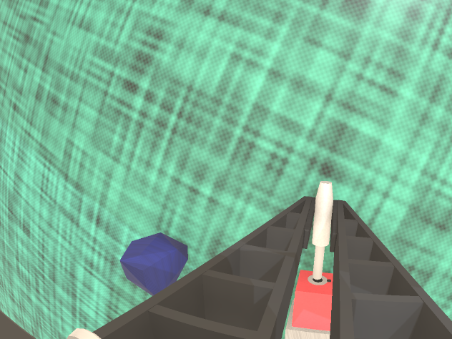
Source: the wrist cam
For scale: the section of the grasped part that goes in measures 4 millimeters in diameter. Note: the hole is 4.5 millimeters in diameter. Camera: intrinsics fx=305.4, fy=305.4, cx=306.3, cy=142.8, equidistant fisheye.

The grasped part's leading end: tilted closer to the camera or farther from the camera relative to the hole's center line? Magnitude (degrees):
0°

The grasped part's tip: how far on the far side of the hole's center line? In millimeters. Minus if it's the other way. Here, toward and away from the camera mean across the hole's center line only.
1.0

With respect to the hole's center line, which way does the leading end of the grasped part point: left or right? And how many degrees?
right, 1°

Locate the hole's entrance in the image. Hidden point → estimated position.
(317, 279)

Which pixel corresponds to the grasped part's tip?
(317, 278)

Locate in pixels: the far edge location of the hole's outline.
(317, 277)

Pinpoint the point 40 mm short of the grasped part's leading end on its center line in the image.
(324, 194)

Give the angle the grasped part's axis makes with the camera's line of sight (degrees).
59°

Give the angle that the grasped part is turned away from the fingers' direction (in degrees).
92°

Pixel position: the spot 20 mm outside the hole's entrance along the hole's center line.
(322, 240)

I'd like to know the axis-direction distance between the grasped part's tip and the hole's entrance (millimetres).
0.2 mm

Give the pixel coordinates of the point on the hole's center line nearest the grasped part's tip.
(317, 279)

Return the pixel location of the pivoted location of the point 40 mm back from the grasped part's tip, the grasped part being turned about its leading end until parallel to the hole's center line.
(327, 194)

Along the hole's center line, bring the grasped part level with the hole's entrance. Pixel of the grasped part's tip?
(316, 278)

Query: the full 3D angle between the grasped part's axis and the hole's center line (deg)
1°
